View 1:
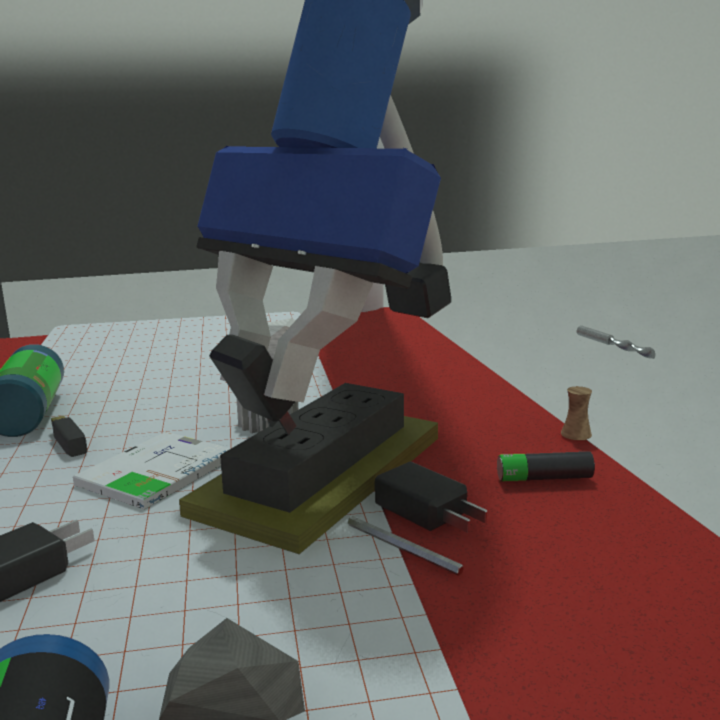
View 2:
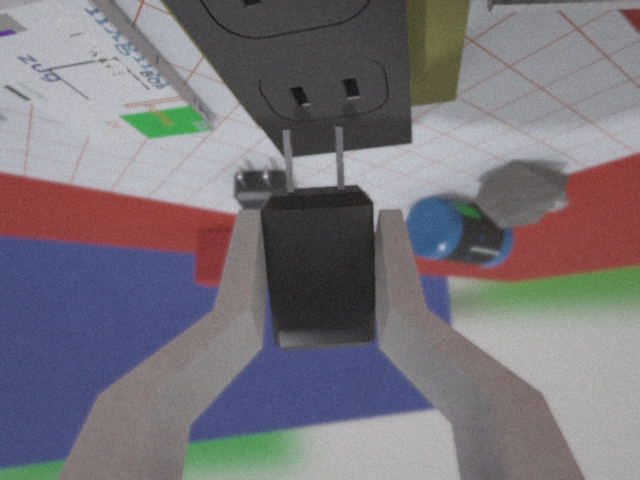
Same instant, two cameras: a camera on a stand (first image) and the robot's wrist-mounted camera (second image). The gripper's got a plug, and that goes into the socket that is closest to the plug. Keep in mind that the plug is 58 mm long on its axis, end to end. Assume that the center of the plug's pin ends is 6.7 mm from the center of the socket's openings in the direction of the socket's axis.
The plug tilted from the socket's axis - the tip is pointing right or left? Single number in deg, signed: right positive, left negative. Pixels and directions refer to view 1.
21
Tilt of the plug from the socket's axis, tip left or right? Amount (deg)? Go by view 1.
21° right
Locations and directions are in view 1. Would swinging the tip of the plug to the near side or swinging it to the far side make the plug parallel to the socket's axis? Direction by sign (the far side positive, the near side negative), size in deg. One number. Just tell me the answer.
-23
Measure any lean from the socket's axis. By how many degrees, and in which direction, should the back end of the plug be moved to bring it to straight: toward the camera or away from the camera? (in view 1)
23°, away from the camera
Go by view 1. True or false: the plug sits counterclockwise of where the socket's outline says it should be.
False.
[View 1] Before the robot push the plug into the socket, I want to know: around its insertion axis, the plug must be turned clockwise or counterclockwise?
Counterclockwise
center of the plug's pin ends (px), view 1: (283, 426)
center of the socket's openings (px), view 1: (293, 438)
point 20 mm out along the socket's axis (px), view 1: (291, 402)
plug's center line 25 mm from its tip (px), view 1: (263, 394)
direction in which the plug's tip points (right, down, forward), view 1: [0.34, 0.69, 0.64]
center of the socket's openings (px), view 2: (325, 93)
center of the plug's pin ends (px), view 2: (312, 126)
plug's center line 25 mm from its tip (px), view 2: (318, 225)
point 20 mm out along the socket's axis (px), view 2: (326, 171)
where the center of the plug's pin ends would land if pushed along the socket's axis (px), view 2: (312, 101)
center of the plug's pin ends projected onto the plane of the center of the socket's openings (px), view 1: (284, 438)
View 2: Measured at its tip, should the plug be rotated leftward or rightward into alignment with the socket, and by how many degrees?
Rightward, 2°
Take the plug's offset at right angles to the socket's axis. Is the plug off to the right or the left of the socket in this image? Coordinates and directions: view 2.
The left
